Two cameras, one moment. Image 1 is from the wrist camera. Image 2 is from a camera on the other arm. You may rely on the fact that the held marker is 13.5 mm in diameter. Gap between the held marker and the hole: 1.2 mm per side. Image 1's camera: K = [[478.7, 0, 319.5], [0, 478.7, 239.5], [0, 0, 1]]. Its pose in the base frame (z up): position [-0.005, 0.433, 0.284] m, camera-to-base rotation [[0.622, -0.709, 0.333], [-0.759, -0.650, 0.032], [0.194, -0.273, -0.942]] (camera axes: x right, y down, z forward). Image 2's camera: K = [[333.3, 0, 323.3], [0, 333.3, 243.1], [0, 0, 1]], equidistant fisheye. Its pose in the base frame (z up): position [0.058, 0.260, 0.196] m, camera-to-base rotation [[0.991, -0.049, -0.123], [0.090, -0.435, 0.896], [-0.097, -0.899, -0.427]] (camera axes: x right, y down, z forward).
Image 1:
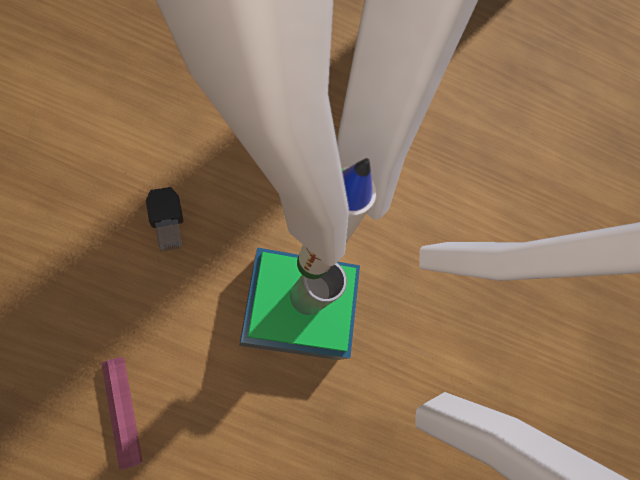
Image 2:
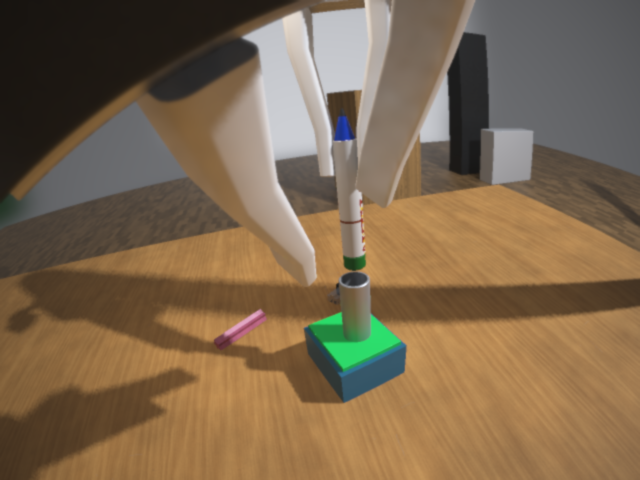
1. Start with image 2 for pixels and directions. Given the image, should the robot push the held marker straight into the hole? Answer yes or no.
No. Swing the held marker's rear end 3° closer to the camera, pivoting on its leading end. Move the held marker 1 mm left and 8 mm closer to the camera. Then push it straight in.
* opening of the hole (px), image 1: (325, 280)
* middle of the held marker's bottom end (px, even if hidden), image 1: (312, 263)
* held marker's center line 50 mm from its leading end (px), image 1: (334, 223)
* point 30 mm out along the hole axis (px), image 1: (342, 263)
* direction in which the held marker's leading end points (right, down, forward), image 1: [-0.15, 0.30, 0.94]
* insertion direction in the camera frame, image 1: [-0.19, 0.27, 0.94]
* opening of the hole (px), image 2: (354, 278)
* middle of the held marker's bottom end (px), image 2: (354, 266)
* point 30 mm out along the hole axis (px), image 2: (351, 232)
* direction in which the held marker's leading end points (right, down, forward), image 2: [0.10, 0.92, 0.38]
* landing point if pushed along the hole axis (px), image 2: (355, 271)
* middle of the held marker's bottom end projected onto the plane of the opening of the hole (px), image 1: (311, 265)
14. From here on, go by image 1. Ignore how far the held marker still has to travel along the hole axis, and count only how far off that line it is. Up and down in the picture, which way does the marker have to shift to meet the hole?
Down
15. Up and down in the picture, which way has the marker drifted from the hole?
Up
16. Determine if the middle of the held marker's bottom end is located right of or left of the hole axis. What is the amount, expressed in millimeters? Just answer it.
left, 6 mm
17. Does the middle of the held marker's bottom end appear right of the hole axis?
no
